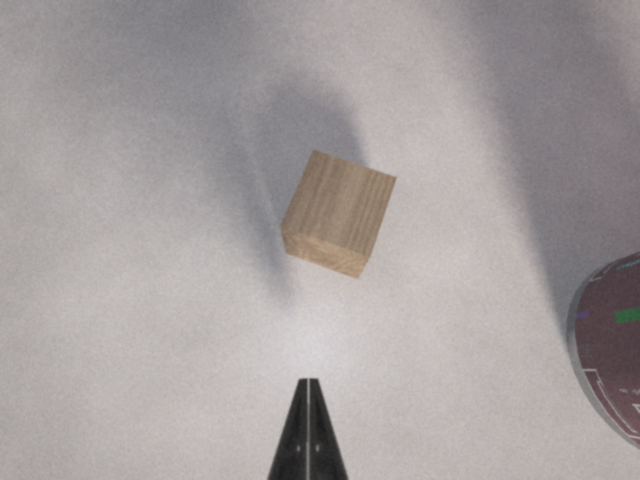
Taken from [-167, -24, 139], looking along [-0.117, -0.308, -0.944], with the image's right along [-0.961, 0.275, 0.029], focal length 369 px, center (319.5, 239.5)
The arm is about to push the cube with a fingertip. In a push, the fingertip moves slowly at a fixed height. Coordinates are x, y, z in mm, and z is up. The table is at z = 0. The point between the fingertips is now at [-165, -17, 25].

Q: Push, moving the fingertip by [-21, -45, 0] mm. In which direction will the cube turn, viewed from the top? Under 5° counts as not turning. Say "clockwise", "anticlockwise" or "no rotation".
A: no rotation
